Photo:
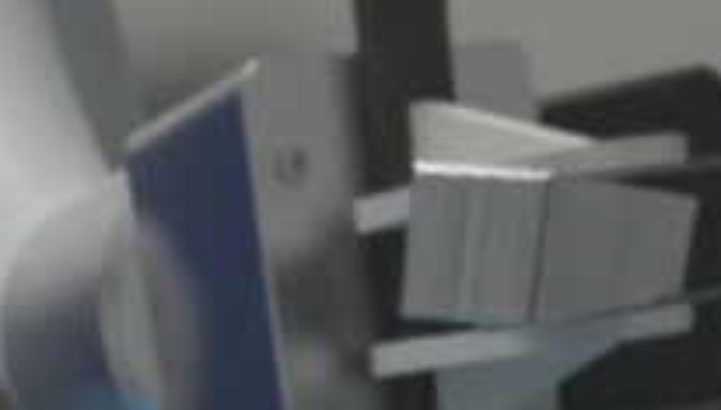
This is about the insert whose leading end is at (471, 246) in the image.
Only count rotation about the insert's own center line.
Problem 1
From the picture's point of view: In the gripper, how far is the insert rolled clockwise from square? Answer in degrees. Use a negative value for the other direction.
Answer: 13
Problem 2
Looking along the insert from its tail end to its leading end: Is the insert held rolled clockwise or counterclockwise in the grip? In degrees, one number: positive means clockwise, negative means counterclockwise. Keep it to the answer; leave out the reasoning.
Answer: -13
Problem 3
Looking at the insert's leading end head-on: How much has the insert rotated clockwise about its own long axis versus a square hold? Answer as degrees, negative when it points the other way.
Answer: 13
